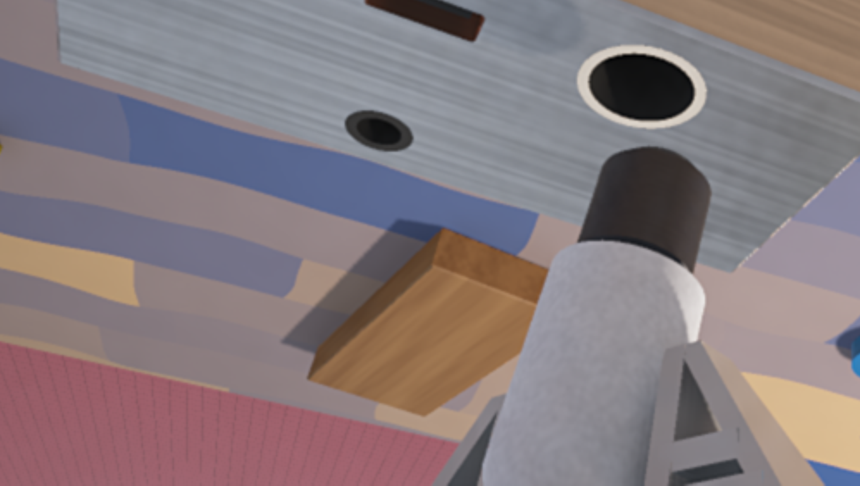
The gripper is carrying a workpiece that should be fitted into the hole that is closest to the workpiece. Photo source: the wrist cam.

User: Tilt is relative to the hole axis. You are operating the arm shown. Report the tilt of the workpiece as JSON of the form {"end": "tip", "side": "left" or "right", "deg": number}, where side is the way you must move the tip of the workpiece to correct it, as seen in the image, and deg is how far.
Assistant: {"end": "tip", "side": "left", "deg": 6}

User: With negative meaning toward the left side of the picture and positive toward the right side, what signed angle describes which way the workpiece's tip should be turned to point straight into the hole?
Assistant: -6°

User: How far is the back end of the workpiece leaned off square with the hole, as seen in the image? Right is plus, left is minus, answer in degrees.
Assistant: -6°

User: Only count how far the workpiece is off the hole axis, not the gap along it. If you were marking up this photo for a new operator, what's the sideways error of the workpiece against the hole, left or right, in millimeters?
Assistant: Right, 3 mm

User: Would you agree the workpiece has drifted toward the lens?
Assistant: Yes
